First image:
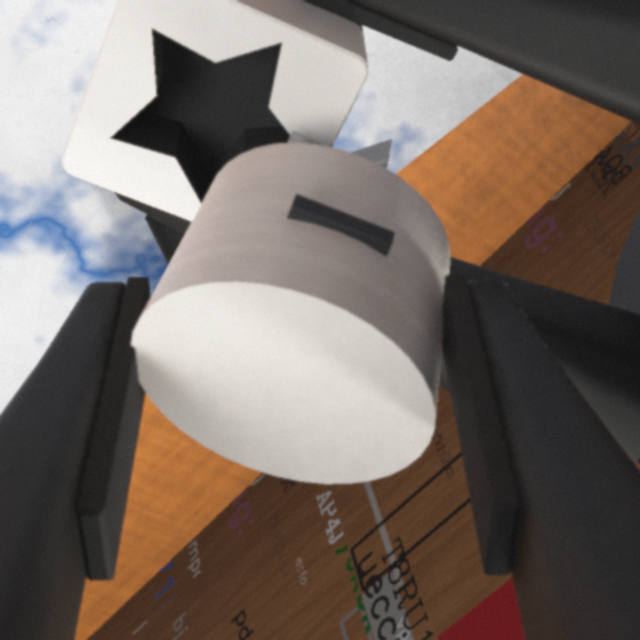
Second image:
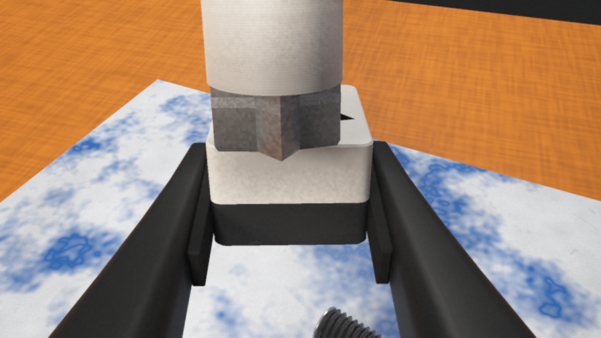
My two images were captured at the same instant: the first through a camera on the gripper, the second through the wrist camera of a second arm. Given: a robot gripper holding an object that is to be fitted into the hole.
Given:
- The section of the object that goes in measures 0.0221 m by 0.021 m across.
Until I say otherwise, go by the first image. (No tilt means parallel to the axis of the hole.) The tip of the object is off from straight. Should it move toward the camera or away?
toward
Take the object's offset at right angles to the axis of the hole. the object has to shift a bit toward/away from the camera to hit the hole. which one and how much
toward, 9.9 mm
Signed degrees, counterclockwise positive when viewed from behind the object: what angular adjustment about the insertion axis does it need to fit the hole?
-5.3
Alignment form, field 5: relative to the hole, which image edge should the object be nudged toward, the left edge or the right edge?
Left edge
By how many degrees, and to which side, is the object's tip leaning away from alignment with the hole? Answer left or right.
9.3 degrees, right
